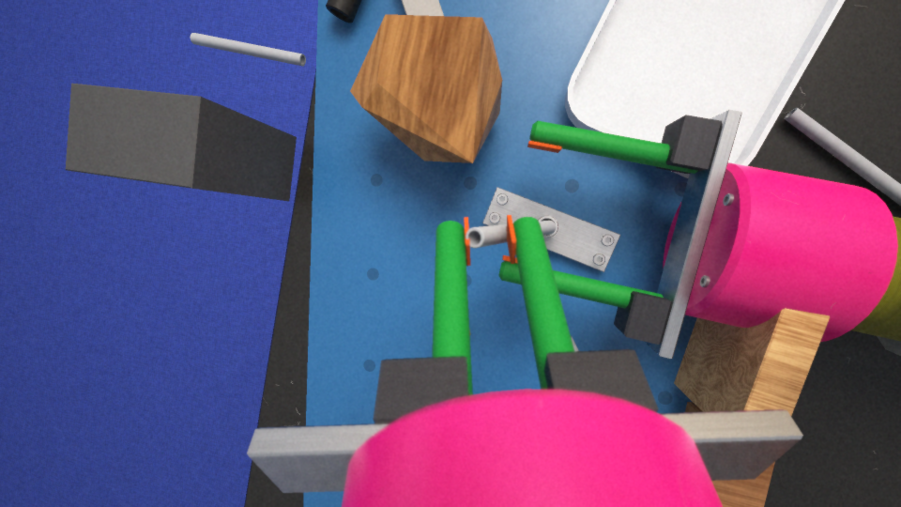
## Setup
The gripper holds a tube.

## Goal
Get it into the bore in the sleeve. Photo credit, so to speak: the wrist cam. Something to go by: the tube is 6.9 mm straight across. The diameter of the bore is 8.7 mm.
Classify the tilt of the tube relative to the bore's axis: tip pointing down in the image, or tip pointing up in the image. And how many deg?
up, 3°
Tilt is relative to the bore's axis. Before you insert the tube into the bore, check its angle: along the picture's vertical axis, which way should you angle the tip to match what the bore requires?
Down
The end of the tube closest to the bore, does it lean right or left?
It leans right.
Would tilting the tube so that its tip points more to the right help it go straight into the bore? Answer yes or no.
no
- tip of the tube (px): [549, 227]
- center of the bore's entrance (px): [546, 226]
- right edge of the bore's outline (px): [555, 226]
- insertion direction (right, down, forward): [0.17, -0.05, 0.98]
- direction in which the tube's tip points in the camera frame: [0.52, -0.10, 0.85]
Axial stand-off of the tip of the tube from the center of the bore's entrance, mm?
Unclear from nearly end-on: about 0 to 12 mm. A side view would settle it.
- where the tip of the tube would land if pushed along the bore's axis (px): [548, 227]
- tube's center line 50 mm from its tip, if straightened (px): [557, 225]
